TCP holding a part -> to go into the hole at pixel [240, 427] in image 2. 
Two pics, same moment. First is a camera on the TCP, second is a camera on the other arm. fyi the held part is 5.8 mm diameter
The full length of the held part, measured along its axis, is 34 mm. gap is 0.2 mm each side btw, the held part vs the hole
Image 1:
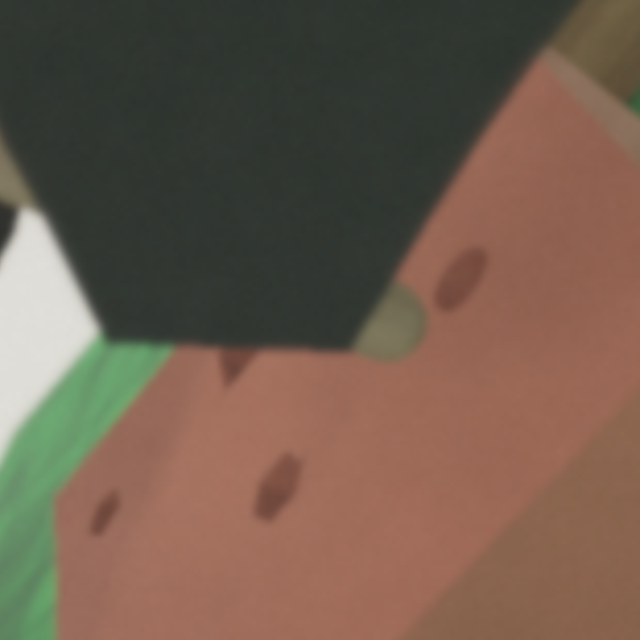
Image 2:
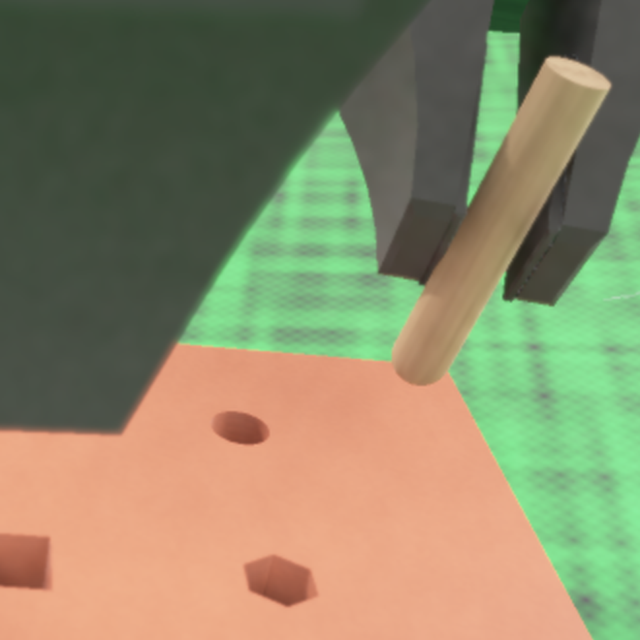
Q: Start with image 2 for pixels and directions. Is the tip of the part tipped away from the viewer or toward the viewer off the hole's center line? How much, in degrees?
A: 2 deg away

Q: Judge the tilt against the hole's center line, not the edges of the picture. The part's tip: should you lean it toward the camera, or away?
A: toward

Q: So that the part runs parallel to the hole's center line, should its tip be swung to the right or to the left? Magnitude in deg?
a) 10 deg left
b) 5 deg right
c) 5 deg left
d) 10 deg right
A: d

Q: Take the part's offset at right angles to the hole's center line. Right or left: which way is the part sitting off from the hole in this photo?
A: right

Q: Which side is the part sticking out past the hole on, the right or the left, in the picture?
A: right
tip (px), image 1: (416, 334)
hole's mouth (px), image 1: (459, 279)
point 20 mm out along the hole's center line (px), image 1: (270, 148)
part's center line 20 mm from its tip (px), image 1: (182, 229)
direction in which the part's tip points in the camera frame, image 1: [0.81, 0.35, 0.47]
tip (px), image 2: (409, 379)
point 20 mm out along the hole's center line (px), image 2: (278, 258)
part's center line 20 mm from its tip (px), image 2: (500, 213)
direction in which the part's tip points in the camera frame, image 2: [-0.26, 0.77, 0.58]
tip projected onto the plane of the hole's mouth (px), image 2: (388, 446)
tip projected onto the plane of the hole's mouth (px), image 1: (502, 391)

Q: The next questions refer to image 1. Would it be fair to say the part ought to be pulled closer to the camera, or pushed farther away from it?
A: pushed

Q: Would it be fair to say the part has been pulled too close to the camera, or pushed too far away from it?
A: pulled
